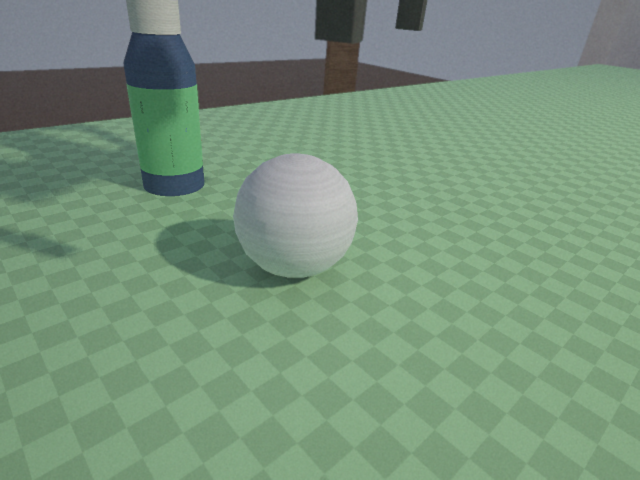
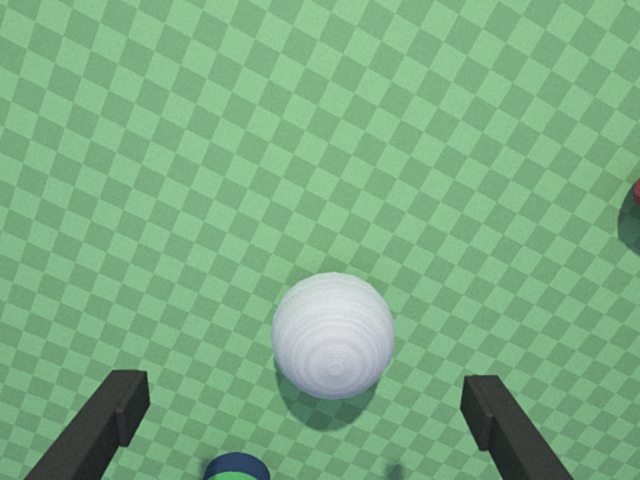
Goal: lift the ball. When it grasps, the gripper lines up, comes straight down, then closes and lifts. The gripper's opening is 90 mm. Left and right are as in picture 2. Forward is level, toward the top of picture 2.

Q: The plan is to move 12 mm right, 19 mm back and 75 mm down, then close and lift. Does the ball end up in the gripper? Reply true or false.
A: true
